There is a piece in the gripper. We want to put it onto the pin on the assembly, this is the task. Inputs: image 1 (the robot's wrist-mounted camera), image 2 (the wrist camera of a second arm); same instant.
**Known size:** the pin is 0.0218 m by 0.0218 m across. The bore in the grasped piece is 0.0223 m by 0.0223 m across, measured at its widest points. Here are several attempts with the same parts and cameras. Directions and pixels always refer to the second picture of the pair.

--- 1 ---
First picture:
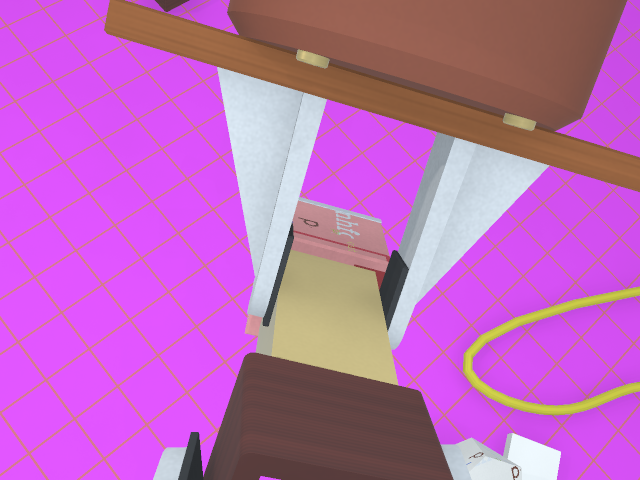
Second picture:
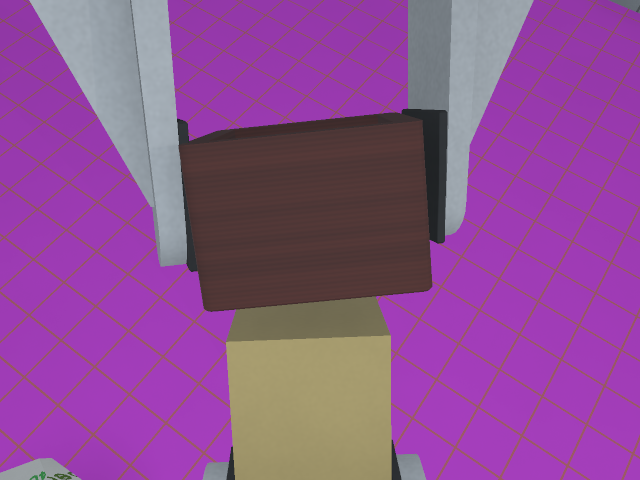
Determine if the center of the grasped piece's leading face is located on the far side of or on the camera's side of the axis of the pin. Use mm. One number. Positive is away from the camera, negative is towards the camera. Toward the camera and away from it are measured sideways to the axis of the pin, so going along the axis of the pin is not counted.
-1.1
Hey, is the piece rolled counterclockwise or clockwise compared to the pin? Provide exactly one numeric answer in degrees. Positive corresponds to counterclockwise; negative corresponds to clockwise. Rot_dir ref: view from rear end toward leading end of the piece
-2
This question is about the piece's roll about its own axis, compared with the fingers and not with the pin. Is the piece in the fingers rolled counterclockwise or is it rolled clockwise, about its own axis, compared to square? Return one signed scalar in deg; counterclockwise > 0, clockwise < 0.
-19
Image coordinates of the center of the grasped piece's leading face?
(318, 269)

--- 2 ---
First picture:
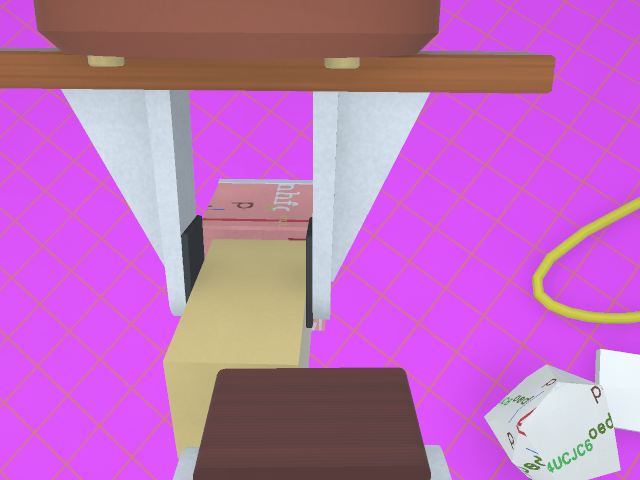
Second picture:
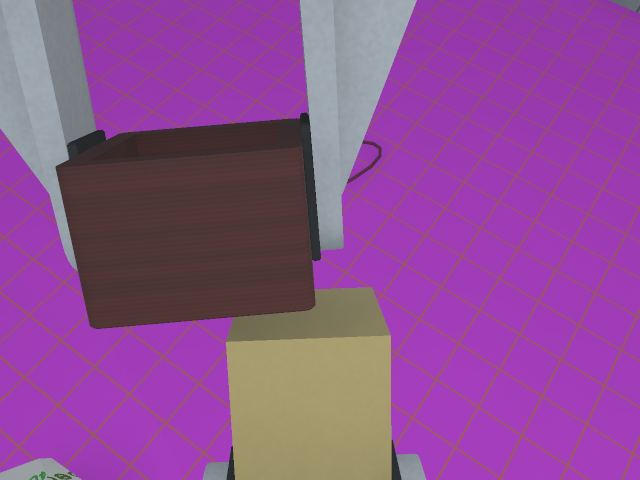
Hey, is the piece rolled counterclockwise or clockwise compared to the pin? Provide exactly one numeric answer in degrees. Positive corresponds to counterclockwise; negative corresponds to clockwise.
0
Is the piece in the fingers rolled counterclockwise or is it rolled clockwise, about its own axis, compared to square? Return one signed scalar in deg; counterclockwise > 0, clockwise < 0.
0
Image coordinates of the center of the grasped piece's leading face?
(216, 278)

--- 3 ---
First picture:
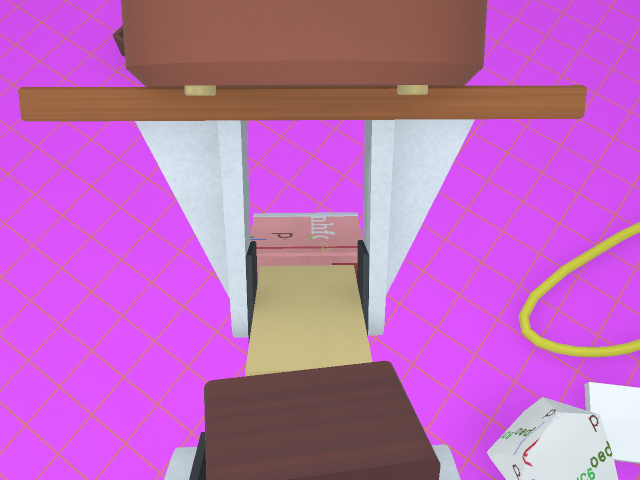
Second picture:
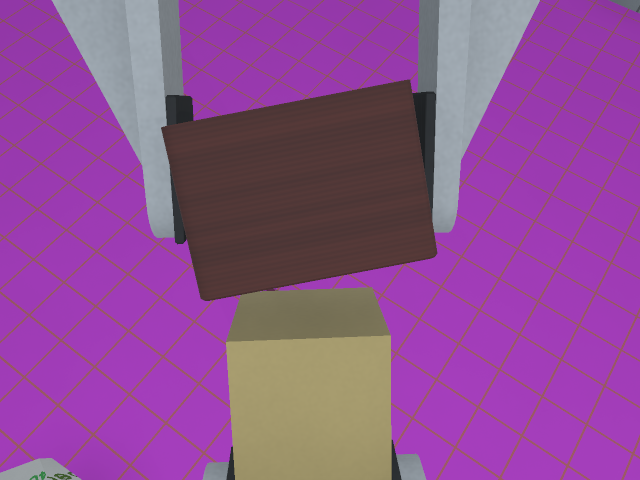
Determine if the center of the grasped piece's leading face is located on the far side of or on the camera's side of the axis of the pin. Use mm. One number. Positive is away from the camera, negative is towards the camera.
-3.9
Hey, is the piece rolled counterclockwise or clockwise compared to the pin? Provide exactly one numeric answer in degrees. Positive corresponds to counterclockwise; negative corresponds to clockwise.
0
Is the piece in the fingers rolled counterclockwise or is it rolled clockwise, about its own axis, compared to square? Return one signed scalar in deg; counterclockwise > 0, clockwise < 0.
0
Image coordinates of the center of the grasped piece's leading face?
(316, 255)
